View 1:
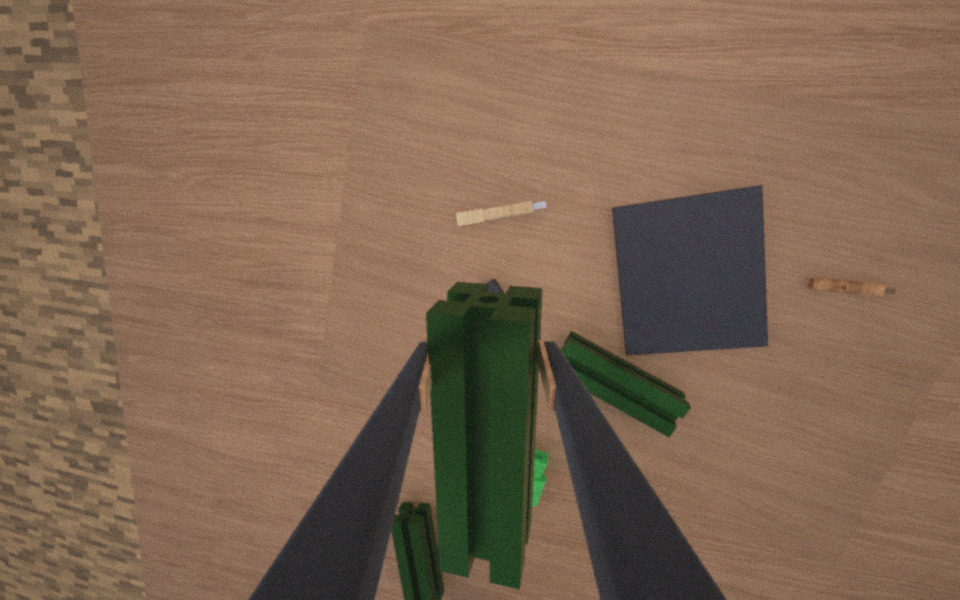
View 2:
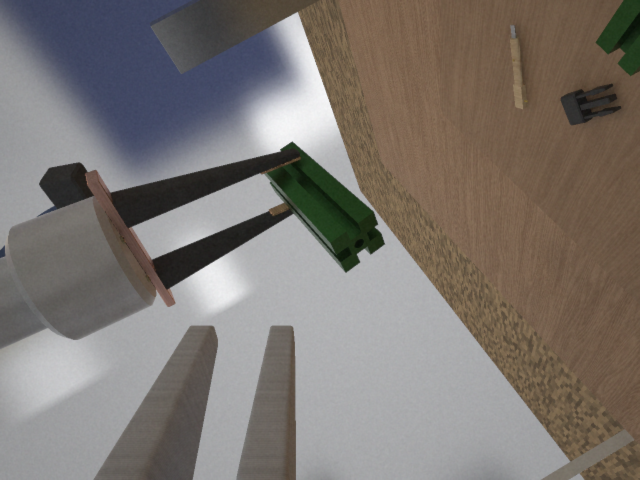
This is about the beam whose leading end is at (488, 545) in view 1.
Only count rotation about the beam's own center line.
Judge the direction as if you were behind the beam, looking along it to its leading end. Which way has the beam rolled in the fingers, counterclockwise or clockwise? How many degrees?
13 degrees clockwise
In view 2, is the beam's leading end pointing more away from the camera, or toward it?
toward
